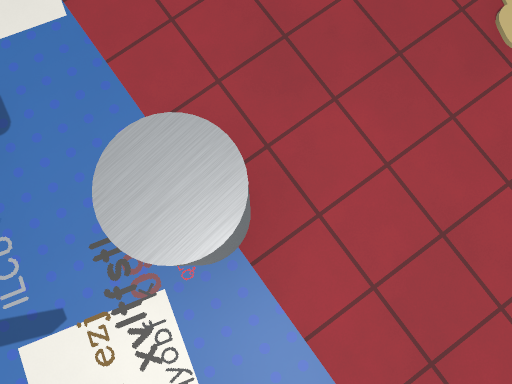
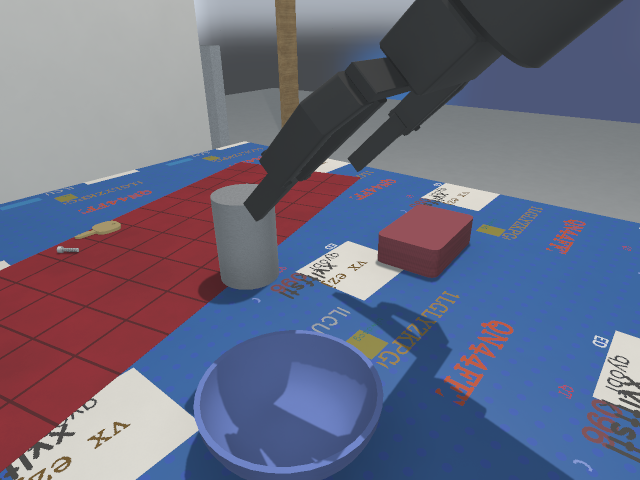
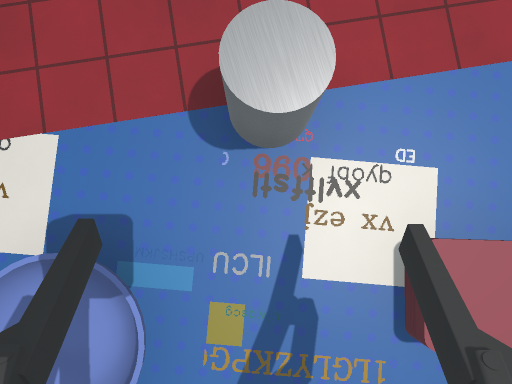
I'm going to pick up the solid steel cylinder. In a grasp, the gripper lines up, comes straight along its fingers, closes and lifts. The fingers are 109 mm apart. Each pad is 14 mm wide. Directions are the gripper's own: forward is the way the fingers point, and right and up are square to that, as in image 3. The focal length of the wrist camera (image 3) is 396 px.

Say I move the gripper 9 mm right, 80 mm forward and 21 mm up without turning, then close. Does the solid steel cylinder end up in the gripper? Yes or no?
Yes

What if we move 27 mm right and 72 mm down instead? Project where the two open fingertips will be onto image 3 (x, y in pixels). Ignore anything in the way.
(192, 340) and (420, 343)

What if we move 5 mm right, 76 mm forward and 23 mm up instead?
(148, 80) and (380, 85)
